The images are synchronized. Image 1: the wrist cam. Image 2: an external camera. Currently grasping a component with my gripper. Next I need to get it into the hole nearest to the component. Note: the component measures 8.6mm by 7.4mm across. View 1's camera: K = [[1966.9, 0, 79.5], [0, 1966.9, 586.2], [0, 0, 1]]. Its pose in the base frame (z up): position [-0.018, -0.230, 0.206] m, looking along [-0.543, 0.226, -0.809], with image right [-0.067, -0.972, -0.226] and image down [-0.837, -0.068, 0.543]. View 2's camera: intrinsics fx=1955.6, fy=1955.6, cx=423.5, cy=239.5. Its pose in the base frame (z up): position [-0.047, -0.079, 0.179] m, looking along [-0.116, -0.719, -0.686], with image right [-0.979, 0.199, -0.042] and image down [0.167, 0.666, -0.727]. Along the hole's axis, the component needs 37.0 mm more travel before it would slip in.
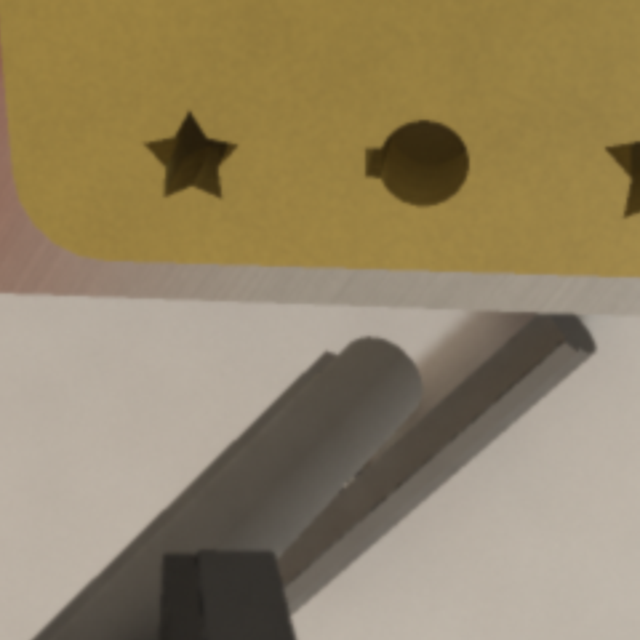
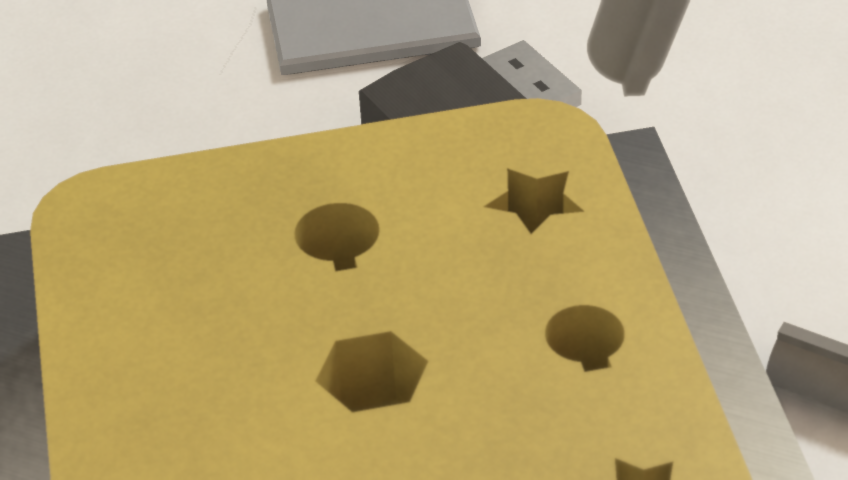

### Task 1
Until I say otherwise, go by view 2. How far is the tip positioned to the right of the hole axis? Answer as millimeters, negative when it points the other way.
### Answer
+3
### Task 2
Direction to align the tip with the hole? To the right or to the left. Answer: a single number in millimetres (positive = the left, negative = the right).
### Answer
+3
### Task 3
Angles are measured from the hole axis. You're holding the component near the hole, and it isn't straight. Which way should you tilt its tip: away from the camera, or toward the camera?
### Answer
toward
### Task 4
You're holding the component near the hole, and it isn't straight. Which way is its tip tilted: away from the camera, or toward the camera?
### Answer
away
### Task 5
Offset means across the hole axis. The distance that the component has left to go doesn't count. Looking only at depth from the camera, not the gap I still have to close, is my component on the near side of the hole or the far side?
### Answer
It's on the far side.
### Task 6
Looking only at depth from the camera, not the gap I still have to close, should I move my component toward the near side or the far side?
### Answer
Toward the near side.
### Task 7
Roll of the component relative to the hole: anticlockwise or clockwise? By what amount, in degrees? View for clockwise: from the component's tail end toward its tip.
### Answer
Clockwise, 4 deg
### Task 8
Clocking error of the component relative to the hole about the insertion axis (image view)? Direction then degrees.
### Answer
CW 4 deg
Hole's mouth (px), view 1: (423, 163)
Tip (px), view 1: (379, 378)
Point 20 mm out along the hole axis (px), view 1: (403, 251)
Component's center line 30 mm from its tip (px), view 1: (179, 586)
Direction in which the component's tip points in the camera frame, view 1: [0.56, -0.55, 0.63]
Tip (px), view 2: (626, 50)
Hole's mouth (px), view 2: (584, 333)
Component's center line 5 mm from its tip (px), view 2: (637, 21)
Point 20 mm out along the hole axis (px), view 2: (587, 192)
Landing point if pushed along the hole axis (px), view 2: (616, 329)
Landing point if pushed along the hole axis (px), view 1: (420, 197)
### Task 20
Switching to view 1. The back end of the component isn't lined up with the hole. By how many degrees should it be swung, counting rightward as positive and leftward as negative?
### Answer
+20°
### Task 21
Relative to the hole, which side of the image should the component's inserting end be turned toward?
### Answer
Left
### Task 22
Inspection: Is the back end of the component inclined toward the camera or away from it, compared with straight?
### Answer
The back end is inclined 9° away from the camera.
